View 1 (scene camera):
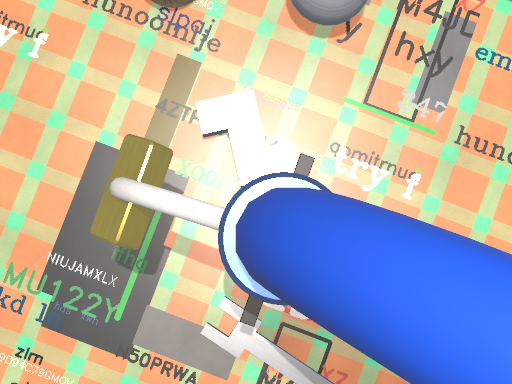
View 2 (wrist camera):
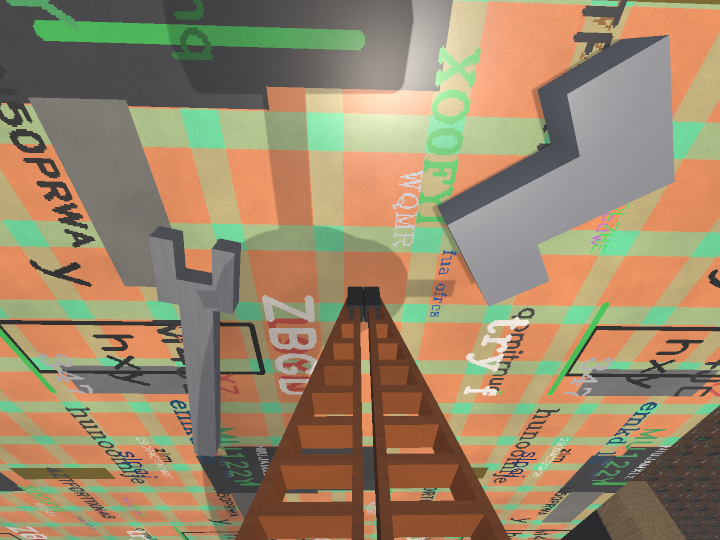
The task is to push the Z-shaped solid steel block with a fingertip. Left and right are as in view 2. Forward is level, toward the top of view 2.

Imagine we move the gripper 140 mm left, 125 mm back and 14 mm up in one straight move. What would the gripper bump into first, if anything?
Nothing

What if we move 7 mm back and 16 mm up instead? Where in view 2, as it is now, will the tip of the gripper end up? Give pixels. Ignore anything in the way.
(364, 328)
